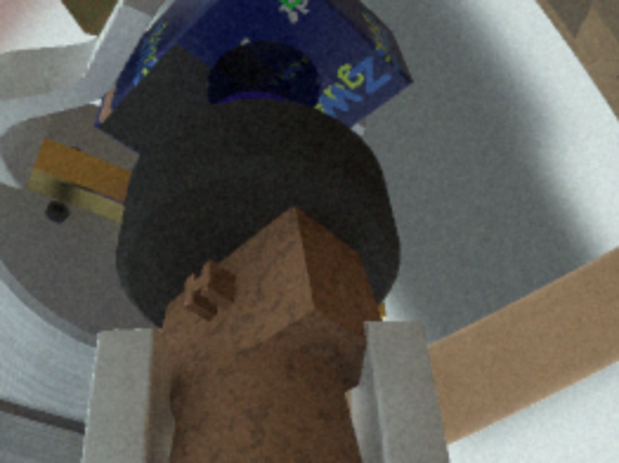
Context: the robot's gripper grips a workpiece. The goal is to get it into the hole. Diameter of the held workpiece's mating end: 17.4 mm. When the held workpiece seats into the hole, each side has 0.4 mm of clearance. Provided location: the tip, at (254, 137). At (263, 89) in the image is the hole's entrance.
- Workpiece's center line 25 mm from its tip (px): (258, 252)
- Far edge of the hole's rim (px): (265, 134)
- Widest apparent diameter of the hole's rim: 114 px
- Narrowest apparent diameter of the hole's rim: 94 px
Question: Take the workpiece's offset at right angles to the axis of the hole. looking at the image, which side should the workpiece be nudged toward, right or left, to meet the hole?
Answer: right
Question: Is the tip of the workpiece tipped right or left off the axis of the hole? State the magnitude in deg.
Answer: 0.0°
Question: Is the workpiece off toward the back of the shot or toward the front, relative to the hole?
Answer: Toward the back
